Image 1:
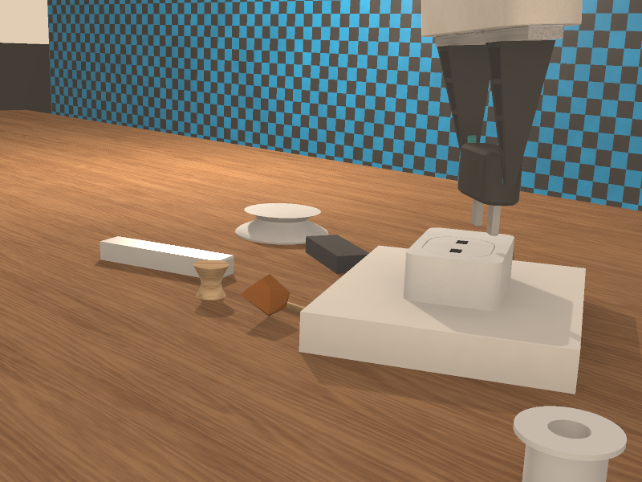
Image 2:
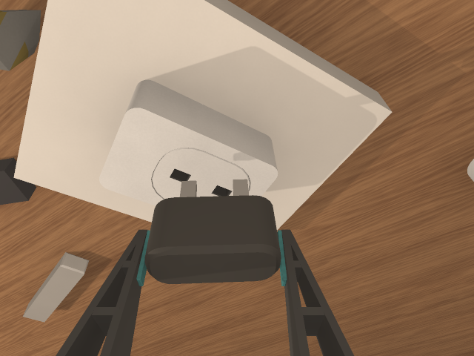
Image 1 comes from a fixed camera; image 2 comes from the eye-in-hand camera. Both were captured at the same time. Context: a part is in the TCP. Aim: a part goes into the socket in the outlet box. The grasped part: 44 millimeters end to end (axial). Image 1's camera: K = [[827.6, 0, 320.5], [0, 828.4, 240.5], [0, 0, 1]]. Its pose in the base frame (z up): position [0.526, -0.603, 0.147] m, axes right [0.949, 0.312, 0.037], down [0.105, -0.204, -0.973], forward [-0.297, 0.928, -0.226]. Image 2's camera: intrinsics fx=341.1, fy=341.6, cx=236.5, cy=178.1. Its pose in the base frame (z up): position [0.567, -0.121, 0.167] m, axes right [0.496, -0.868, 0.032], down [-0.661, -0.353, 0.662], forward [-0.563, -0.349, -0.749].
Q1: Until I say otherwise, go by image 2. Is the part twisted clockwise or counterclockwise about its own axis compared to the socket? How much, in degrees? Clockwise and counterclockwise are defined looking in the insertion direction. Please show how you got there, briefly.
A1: Across its tip, its midline runs from [182, 183] to [247, 181]
Matched to the socket, that would run from [184, 171] to [242, 193]
So it's rolled about 30° counterclockwise
So: 30° counterclockwise

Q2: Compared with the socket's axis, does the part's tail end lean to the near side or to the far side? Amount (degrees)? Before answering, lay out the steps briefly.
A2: If it were straight, the part would be seen about 42° from end-on
It's seen about 42° from end-on
Its tail end leans 42 - 42 = 0°
So: 0°

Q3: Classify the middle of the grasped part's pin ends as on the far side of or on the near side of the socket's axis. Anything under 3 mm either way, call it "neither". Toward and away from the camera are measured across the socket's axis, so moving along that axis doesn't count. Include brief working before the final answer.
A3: Image 2: tip at [214, 182], socket at [201, 184]
Image 1: tip at [484, 229], socket at [459, 246]
Let g be the gap along the axis, d the offset away from image 2's camera, and s the offset to the right in image 2
s ≈ 6.0 mm
In image 2 it looks -1.1 mm out along the axis: 0.68 g + 0.74 d - 0.02 s = -1.1
In image 1 it looks 9.9 mm out along the axis: 0.97 g - 0.06 d - 0.21 s = 9.9
Solving: g = 10.8 mm, d = -11.3 mm
So: Near side

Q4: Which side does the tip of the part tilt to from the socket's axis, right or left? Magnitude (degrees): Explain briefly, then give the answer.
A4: Tip at [214, 182]
30 mm back along its center line: [214, 237]
If it were straight, that would be at [213, 237]
The difference has a component of 0.6 px right
At about 2.71 px/mm, that's 0.6 / 2.71 = 0.2 mm
Its tail end leans asin(0.2 / 30) = 0° that way
So: 0°

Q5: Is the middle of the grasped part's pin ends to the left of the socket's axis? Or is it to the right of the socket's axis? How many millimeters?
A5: 6.0 mm right

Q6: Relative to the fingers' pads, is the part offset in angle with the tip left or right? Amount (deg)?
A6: 2° left
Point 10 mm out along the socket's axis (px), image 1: [460, 228]
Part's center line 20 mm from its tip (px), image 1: [487, 192]
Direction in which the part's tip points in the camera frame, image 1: [-0.04, 0.97, 0.23]
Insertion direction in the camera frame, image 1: [-0.04, 0.97, 0.23]
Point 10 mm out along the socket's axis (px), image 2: [200, 199]
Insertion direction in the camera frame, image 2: [-0.03, -0.66, 0.75]
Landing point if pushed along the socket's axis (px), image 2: [215, 167]
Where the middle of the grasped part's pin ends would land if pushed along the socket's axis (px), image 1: [482, 249]

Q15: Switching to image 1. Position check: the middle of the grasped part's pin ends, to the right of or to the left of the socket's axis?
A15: Right

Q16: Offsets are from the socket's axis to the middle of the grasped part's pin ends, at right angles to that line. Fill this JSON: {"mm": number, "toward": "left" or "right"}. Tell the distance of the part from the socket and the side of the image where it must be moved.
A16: {"mm": 12.4, "toward": "left"}
